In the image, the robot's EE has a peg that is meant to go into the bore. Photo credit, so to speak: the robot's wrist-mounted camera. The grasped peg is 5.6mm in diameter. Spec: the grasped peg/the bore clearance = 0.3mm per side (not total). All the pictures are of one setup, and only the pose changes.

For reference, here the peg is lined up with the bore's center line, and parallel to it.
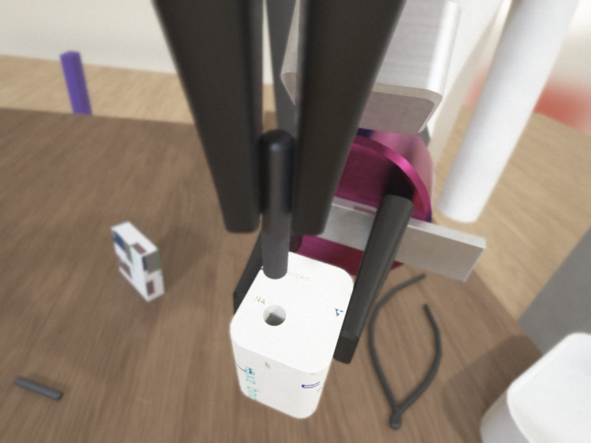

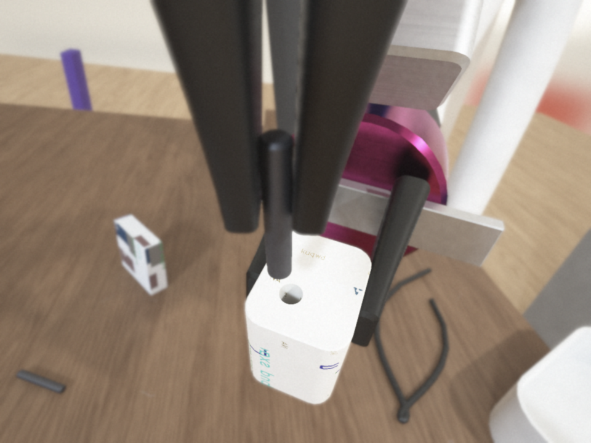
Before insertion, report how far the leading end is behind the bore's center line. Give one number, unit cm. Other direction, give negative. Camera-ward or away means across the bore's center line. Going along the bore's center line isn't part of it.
-0.21
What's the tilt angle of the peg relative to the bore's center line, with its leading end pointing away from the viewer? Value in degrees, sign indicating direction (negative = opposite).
0
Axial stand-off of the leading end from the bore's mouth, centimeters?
1.22 cm

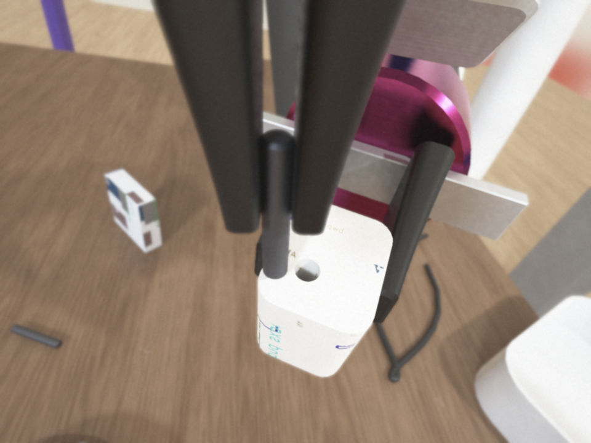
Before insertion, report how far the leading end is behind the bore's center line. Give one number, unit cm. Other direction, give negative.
-0.29
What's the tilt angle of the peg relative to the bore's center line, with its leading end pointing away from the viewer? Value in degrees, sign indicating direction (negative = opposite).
-7
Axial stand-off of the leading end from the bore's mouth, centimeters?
0.23 cm

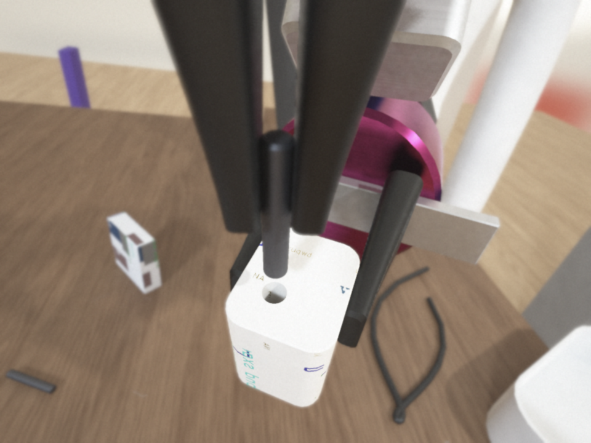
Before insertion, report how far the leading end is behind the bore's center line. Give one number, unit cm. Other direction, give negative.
0.01
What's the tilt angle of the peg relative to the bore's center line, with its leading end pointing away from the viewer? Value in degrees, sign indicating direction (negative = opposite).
0
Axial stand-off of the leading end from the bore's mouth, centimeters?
0.89 cm

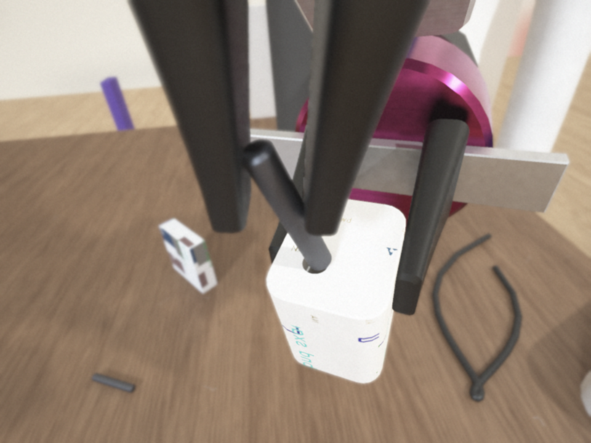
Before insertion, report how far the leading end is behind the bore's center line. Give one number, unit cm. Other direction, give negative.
-0.02
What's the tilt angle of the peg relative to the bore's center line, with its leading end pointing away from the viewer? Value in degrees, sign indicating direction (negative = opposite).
4
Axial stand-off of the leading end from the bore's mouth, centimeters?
0.06 cm

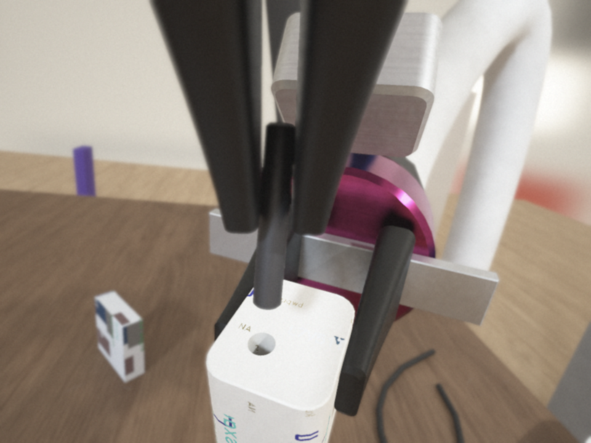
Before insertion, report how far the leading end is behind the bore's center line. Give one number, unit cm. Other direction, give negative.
-0.23
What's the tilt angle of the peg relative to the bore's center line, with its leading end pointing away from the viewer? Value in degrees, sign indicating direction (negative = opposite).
-21
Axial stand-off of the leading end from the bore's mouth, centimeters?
1.37 cm

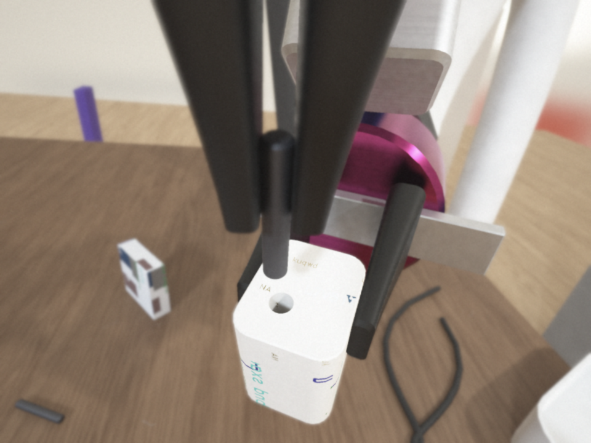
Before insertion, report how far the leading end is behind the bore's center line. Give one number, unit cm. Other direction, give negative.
0.06
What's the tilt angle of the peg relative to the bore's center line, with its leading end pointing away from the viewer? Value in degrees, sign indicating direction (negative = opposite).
4
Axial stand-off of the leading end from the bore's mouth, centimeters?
1.12 cm

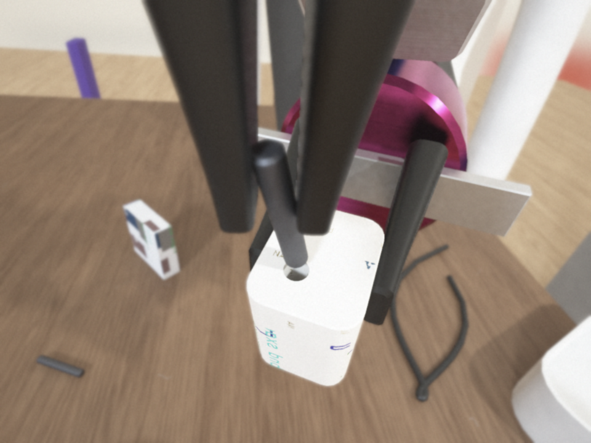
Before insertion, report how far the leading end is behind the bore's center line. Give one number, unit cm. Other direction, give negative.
0.14
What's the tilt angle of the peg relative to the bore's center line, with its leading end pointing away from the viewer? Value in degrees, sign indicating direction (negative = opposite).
7
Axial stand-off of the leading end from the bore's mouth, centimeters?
0.26 cm
